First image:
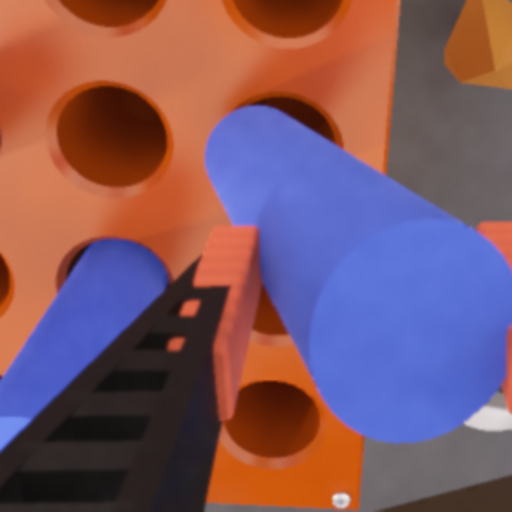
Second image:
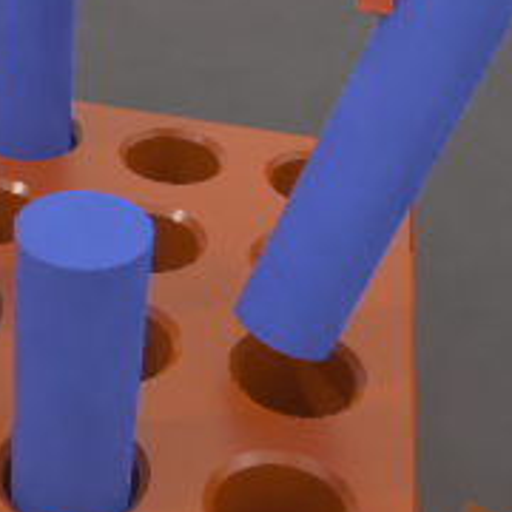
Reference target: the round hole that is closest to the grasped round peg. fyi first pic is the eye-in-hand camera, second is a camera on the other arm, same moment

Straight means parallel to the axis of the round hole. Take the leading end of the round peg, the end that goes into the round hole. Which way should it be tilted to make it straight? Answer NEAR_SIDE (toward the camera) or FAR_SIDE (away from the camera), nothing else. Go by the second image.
FAR_SIDE
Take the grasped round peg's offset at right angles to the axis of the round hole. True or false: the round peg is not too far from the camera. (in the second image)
False
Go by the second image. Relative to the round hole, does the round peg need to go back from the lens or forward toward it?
Forward toward the lens, 2.3 mm.
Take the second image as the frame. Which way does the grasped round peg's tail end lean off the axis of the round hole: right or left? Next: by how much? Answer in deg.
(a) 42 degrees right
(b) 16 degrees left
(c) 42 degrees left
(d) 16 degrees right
d
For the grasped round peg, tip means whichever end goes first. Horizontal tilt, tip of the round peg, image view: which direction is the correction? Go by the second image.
Right
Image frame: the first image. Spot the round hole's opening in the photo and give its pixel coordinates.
[280, 151]
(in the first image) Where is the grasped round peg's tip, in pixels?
[255, 155]
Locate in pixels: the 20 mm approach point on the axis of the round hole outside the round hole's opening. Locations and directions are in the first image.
[271, 187]
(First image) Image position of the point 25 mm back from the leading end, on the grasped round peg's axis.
[275, 176]
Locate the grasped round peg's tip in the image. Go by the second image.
[281, 329]
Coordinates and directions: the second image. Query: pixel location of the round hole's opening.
[297, 369]
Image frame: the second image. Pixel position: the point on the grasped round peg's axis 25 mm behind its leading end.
[331, 234]
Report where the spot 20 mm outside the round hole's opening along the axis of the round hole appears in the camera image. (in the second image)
[311, 300]
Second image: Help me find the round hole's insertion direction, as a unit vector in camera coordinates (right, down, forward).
[-0.09, 0.81, 0.58]
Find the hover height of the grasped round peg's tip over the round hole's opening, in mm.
8.8
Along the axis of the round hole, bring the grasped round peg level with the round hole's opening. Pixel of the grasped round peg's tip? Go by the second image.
[276, 358]
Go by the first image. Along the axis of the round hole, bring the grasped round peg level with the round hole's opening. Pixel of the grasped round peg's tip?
[260, 140]
